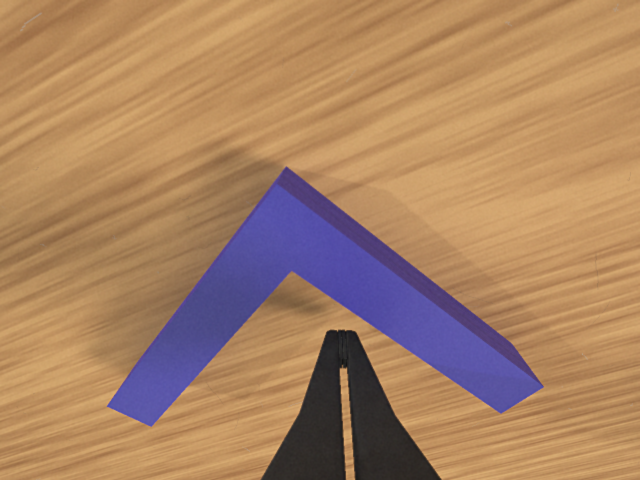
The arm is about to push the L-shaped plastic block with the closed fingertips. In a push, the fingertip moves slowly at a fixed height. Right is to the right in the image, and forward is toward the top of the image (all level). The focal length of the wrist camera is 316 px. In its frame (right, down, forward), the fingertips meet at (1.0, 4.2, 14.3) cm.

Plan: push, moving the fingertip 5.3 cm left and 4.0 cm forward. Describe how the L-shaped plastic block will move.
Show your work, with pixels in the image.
The push goes from (341, 334) to (210, 253).
In the image, it goes mostly left.
The center of mass is at (309, 311).
The push's line passes through the center of mass.
Pushing left, through the center of mass, slides it with almost no turn.
Answer: It slides along with almost no turn.
